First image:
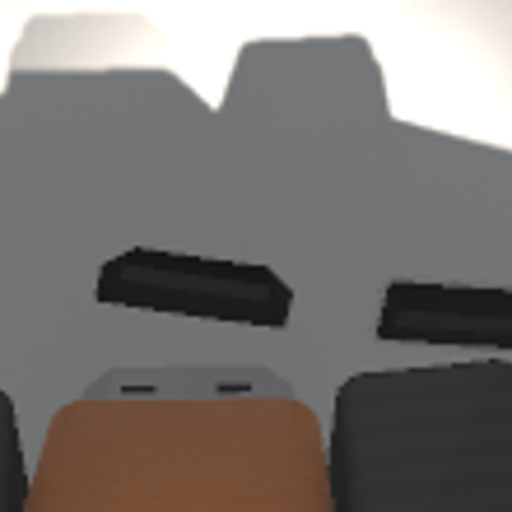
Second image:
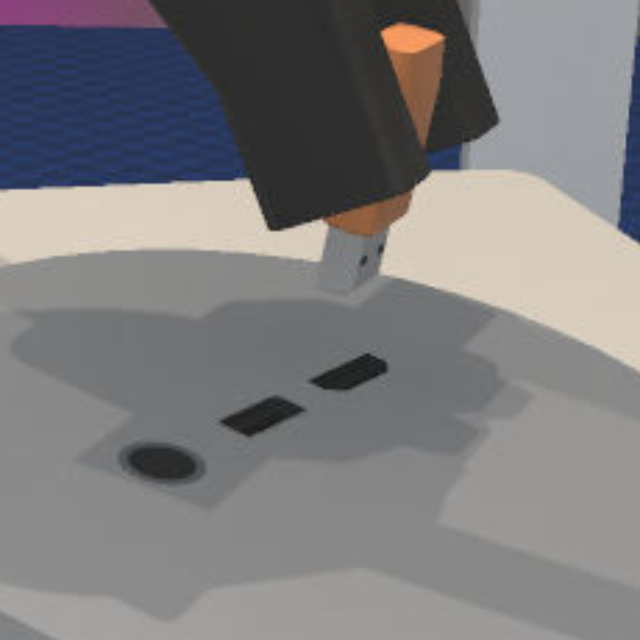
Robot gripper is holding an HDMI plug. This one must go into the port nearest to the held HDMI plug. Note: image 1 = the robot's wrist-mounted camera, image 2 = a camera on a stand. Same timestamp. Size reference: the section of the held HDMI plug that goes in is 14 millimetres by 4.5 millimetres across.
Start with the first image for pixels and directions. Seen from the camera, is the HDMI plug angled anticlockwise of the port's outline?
Yes
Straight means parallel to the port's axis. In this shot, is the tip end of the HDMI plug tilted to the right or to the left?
It's tilted to the right.
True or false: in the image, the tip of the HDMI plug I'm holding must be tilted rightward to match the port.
False
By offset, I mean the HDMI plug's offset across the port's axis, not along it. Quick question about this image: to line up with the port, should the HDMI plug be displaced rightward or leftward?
It should be displaced rightward.
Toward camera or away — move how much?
3 mm toward the camera.
